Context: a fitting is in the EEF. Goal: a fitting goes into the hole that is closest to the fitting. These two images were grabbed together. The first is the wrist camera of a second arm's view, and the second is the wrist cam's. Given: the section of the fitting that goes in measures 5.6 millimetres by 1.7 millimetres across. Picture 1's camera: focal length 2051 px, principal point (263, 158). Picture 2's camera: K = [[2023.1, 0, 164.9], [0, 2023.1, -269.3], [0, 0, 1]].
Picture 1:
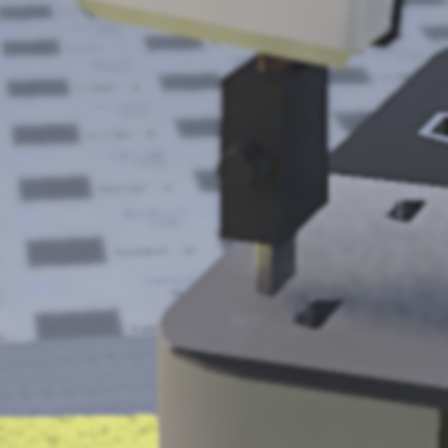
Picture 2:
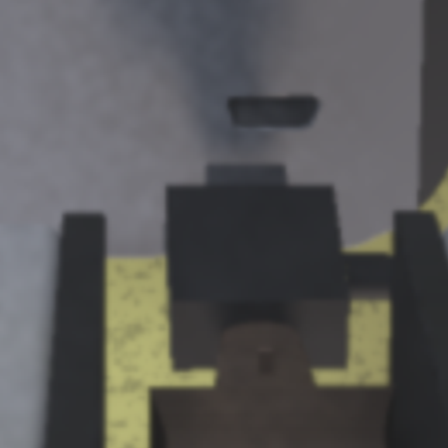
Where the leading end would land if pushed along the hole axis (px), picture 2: (244, 166)
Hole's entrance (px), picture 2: (273, 113)
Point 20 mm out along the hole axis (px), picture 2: (295, 286)
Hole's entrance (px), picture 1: (316, 311)
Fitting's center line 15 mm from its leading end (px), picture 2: (257, 305)
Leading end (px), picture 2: (244, 173)
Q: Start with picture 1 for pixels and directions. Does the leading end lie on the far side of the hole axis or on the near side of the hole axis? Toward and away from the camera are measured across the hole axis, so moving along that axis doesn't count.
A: Far side
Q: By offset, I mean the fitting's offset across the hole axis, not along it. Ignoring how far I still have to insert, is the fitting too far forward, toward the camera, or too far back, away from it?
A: It's too far back.
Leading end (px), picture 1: (275, 284)
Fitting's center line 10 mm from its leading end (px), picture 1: (275, 164)
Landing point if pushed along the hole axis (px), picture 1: (274, 295)
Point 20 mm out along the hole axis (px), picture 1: (319, 63)
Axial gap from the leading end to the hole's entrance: 0.9 mm
